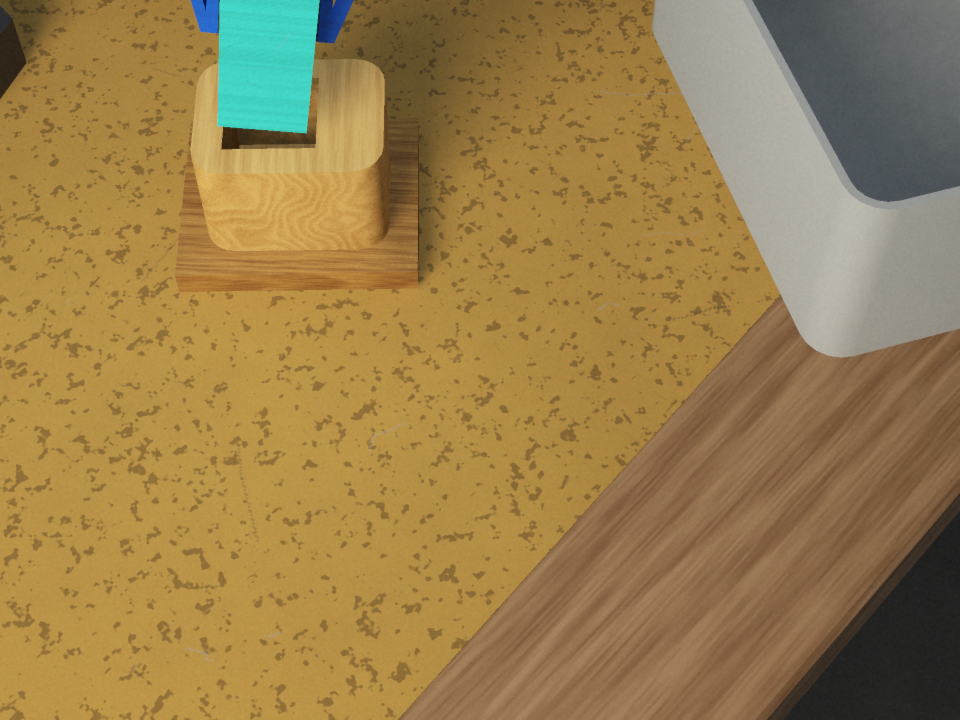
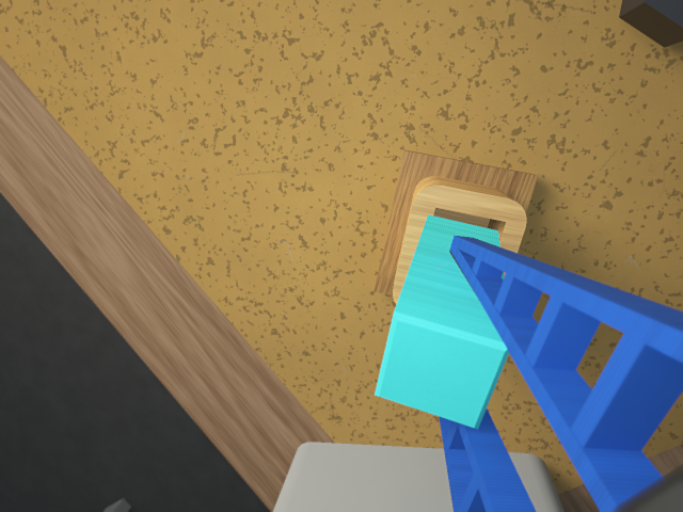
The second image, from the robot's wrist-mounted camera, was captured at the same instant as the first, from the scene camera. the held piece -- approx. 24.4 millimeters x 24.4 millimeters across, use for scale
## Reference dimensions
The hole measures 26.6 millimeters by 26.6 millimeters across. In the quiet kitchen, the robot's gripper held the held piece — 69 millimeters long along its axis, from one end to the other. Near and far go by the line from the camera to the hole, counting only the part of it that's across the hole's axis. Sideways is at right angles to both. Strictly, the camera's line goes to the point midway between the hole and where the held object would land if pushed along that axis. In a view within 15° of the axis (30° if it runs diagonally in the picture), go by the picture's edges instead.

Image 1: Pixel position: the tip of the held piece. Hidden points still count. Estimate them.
x=264, y=96
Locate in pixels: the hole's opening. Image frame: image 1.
x=270, y=113
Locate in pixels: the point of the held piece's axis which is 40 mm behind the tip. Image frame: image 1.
x=269, y=3
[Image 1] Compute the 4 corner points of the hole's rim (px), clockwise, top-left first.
x=227, y=79, x=318, y=78, x=315, y=148, x=221, y=149
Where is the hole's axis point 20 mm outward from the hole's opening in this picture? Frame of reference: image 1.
x=263, y=64
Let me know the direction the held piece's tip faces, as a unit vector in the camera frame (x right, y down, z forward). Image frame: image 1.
[-0.15, 0.47, 0.87]
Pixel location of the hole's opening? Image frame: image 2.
x=461, y=247
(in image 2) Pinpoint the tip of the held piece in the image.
x=453, y=252
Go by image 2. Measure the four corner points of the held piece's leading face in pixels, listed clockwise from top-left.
x=430, y=217, x=493, y=231, x=475, y=285, x=417, y=270
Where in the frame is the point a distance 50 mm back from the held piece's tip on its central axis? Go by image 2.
x=443, y=327
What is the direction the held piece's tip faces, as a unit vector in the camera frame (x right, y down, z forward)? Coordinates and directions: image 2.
[0.29, -0.40, 0.87]
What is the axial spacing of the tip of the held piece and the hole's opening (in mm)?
11.2 mm
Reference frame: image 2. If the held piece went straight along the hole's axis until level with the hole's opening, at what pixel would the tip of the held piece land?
x=451, y=244
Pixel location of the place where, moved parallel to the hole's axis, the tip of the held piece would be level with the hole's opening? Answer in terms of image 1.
x=268, y=123
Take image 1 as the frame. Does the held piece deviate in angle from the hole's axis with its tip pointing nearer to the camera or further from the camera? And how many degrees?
further, 7°
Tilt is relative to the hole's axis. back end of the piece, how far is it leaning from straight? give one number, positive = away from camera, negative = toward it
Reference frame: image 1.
-7°
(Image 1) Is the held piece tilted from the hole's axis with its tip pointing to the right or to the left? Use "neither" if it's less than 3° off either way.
left
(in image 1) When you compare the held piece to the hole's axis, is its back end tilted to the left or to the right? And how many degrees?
right, 8°
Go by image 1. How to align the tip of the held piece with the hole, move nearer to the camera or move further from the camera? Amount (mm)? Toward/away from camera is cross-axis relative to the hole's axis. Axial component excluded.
further, 3.8 mm
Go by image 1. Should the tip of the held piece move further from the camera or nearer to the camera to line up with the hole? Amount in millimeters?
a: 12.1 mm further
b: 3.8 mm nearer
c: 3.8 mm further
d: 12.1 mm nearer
c
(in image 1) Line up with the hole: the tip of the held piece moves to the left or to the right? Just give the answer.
right
